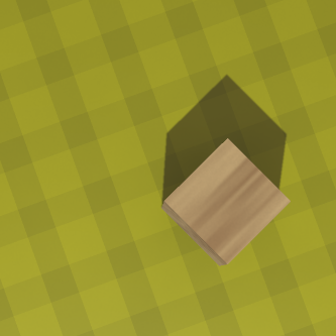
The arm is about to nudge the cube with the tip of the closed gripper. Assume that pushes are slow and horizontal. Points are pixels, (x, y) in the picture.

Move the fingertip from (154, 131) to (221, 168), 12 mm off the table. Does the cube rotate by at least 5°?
Yes
